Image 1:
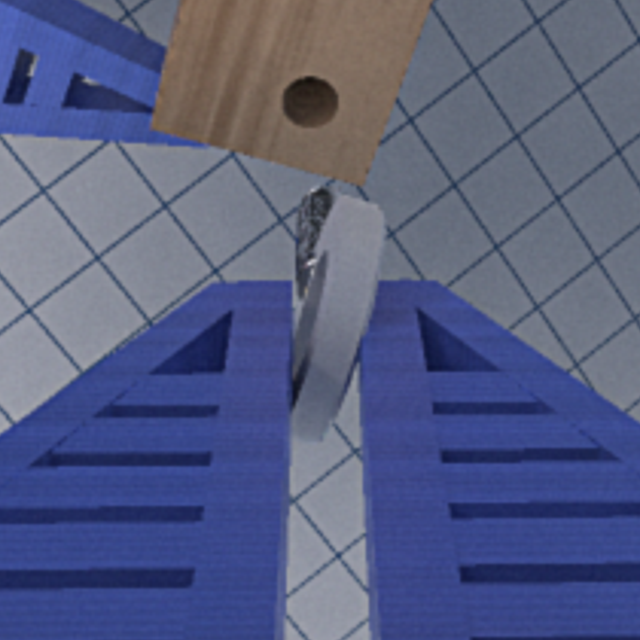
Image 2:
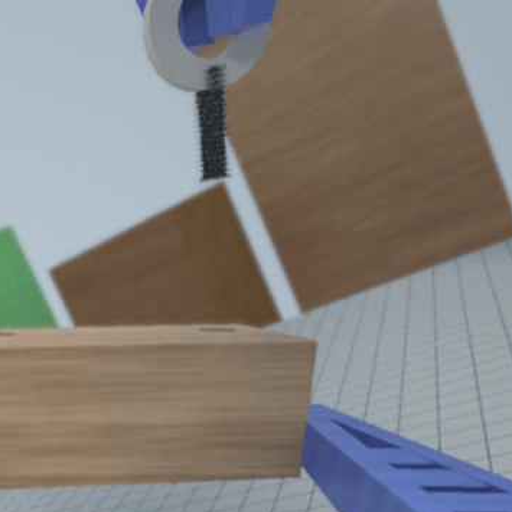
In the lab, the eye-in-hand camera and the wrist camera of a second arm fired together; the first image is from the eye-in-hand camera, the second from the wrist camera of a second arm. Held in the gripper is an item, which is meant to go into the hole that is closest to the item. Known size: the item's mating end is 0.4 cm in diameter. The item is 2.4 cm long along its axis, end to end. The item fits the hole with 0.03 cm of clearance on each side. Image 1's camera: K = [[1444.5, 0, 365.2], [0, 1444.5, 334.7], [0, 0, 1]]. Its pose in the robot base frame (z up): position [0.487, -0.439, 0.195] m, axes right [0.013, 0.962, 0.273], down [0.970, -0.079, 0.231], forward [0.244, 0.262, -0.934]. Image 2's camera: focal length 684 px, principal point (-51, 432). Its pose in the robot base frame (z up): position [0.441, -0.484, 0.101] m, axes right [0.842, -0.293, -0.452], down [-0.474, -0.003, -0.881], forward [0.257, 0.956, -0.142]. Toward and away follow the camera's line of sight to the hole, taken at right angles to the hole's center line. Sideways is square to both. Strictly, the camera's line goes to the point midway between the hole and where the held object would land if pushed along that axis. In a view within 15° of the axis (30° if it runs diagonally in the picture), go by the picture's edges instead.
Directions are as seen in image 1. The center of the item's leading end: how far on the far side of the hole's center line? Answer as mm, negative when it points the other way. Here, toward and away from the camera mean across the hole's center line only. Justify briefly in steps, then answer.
Image 1: tip at (327, 211), hole at (310, 102)
Image 2: tip at (214, 180), hole at (216, 329)
Let g be the gap along the axis, d the offset away from image 1's camera, and s the offset to the right in image 1
s ≈ 1.3 mm
In image 1 it looks 7.2 mm out along the axis: 0.46 g + 0.89 d - 0.01 s = 7.2
In image 2 it looks 17.7 mm out along the axis: 0.99 g + 0.07 d + 0.08 s = 17.7
Solving: g = 17.9 mm, d = -1.1 mm
Answer: -1.1
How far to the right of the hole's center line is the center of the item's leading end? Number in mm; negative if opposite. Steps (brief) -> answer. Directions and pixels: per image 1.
Tip at (327, 211), hole at (310, 102)
Gap along the axis ≈ 17.8 mm
Pushed straight in, it lands at (327, 89)
Its miss has a component of 17.4 px to the right
Scale that way ≈ 12.91 px/mm
Offset = 17.4 / 12.91 = 1.3 mm
Answer: 1.3
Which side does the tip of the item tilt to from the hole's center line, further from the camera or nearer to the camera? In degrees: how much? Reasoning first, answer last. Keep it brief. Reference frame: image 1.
Tip at (327, 211)
20 mm back along its center line: (328, 345)
If it were straight, that would be at (326, 399)
The difference has a component of 50.9 px nearer to the camera
At about 14.11 px/mm, that's 50.9 / 14.11 = 3.6 mm
Its back end leans asin(3.6 / 20) = 10° that way, so its tip points further from the camera
Answer: further, 10°
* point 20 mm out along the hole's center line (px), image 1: (306, 243)
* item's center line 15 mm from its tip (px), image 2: (207, 41)
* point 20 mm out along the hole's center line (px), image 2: (232, 159)
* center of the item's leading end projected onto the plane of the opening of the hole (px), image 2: (202, 329)
